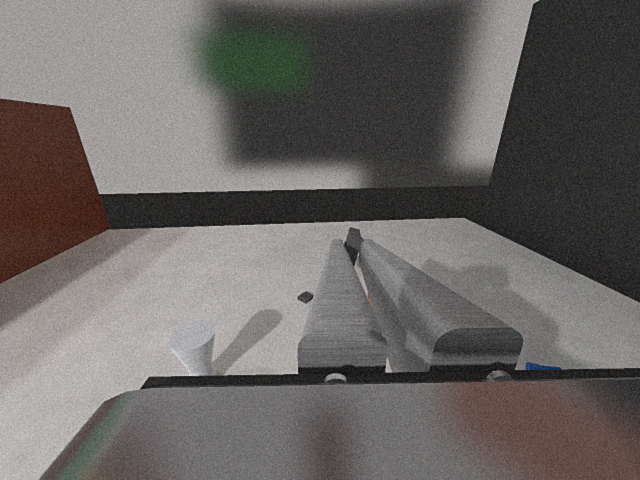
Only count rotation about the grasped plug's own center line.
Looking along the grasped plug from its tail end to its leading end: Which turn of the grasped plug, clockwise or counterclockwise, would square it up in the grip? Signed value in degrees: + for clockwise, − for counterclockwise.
-12

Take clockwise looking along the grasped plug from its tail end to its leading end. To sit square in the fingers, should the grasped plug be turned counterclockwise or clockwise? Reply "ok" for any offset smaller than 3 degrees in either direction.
Counterclockwise
